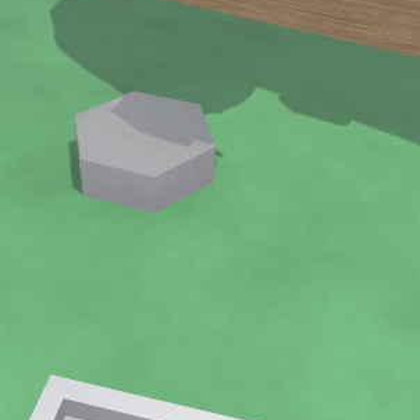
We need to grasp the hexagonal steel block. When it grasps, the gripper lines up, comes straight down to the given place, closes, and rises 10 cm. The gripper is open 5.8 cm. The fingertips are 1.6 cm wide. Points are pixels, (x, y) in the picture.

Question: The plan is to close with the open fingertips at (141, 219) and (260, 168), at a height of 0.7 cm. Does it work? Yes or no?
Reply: No
